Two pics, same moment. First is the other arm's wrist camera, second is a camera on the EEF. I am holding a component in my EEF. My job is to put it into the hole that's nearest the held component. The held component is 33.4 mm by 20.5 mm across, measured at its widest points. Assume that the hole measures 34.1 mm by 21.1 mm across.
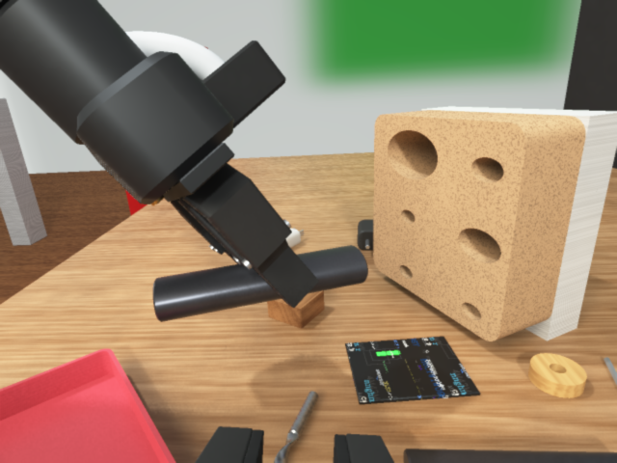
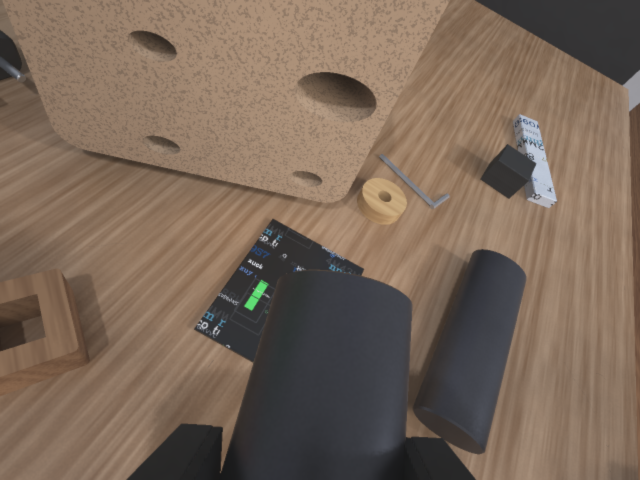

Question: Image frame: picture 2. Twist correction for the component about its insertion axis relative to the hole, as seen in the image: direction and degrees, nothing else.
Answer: clockwise 15°
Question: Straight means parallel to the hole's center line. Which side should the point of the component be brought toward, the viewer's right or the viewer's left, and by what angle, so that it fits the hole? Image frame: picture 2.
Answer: The viewer's left, 8°
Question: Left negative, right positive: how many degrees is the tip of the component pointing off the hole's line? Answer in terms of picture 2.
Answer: 8°
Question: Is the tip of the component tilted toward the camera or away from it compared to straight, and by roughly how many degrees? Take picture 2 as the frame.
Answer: Away from the camera, 2°
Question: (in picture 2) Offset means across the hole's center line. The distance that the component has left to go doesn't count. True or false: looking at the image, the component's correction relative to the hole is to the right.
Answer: False
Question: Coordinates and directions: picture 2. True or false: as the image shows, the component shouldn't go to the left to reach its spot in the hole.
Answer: False
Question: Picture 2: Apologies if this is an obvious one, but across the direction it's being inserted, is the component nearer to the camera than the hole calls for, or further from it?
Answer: nearer
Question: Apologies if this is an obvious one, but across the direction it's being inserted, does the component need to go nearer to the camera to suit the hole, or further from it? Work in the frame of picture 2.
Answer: further
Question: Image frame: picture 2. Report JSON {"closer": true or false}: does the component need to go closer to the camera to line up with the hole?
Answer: {"closer": false}
